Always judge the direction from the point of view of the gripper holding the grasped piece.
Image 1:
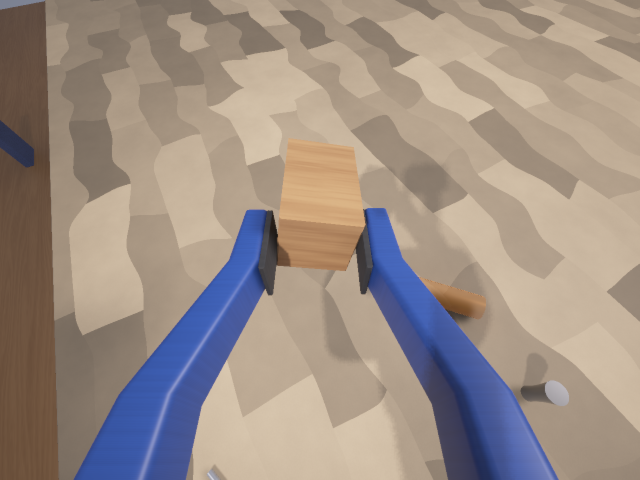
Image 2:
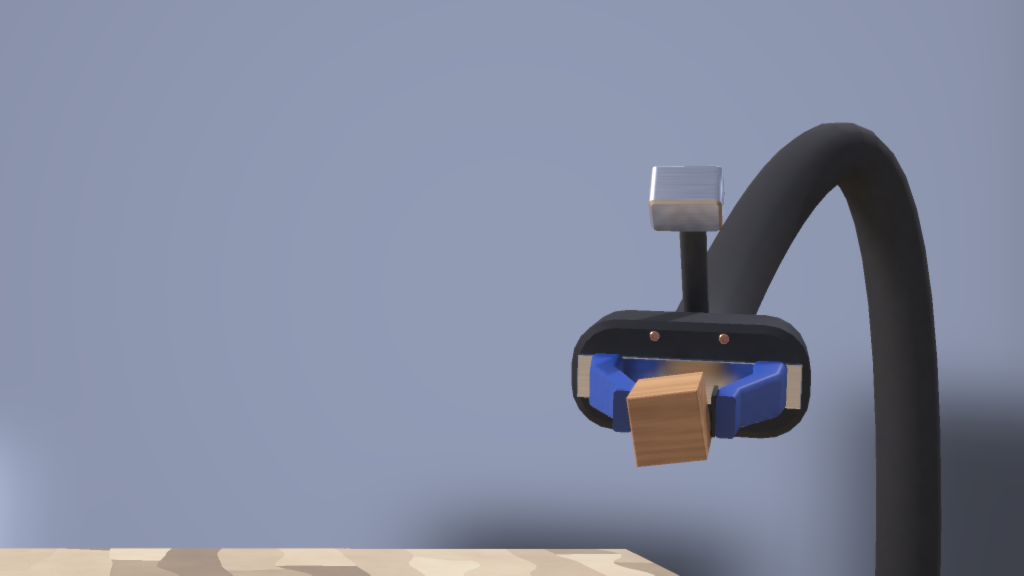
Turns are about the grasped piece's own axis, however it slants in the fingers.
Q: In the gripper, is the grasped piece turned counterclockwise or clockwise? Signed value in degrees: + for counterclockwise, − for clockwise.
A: -10
